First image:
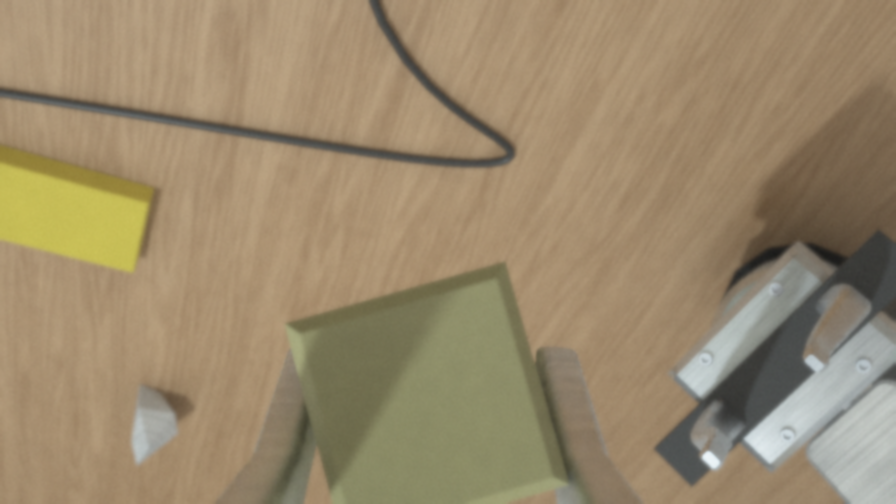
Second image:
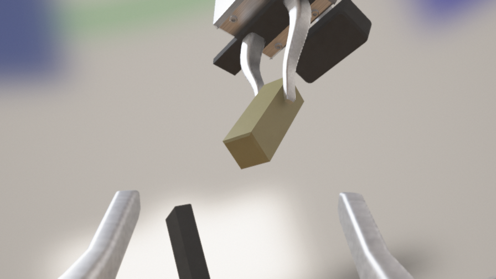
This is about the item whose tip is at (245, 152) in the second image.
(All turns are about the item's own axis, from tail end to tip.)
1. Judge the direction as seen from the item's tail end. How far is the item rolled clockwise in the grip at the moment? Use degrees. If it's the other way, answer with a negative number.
-16.3
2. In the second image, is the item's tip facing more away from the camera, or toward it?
Toward
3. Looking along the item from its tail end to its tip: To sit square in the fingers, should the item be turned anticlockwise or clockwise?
Clockwise
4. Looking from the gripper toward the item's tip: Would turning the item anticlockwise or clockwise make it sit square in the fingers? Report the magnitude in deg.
Clockwise, 16.3 degrees
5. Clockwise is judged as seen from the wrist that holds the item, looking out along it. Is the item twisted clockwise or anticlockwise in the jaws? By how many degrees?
Anticlockwise, 16.3 degrees
